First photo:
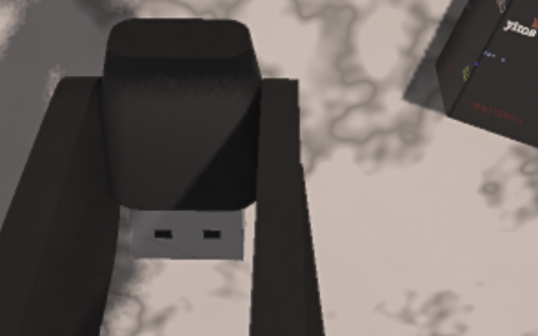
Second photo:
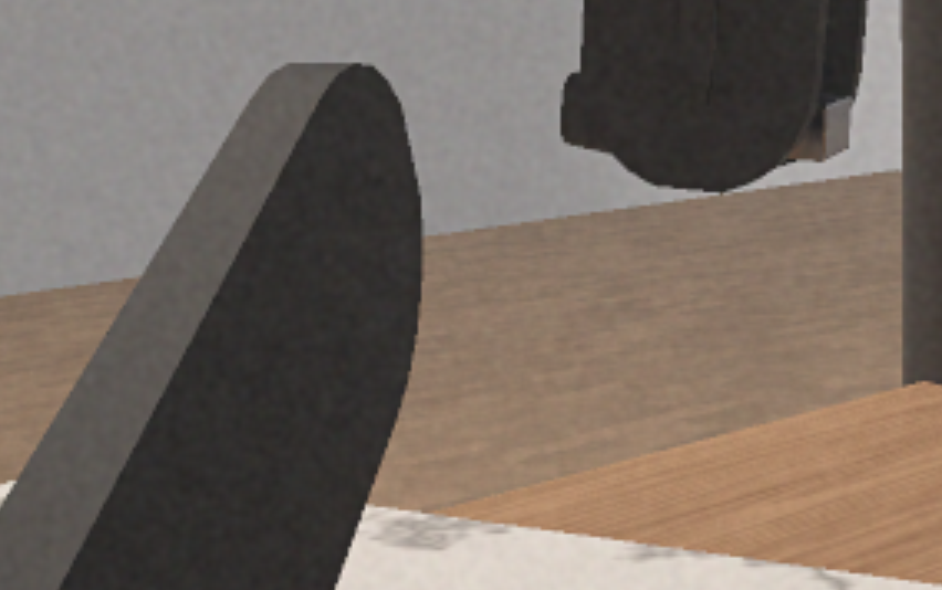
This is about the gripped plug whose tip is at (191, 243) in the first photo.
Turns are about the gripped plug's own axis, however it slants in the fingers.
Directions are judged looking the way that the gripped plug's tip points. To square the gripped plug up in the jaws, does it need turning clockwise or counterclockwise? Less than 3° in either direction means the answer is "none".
none
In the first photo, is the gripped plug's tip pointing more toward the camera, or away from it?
away
